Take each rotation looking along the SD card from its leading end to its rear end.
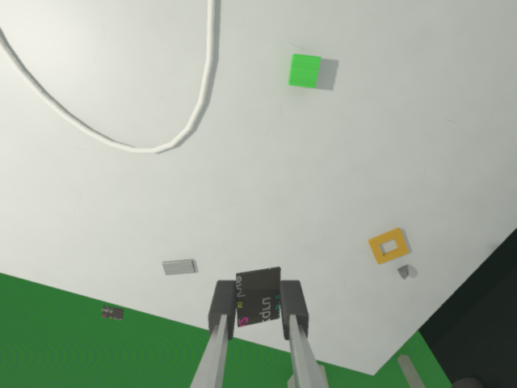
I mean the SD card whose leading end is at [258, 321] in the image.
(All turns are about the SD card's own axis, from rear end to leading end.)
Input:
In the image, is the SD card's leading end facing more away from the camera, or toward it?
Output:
Away
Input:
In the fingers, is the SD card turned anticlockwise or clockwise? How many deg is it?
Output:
Clockwise, 16°
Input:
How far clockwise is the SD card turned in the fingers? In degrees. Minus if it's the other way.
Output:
16
